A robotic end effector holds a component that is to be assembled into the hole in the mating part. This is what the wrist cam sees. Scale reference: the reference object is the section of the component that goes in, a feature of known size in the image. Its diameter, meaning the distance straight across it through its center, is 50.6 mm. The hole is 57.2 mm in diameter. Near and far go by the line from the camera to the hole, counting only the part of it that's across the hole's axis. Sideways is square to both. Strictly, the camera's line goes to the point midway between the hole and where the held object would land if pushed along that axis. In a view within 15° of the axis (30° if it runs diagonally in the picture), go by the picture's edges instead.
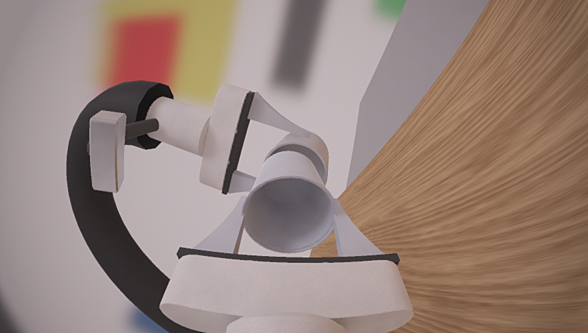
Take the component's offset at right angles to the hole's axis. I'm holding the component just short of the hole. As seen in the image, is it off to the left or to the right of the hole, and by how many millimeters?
To the left, 3.2 mm
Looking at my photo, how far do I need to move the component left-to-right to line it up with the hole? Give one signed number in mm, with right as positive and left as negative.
+3.2 mm
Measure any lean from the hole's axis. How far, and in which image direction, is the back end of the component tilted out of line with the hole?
12° to the right
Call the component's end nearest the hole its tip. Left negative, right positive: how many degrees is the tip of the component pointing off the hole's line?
-12°
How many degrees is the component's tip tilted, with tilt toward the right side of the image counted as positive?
-12°
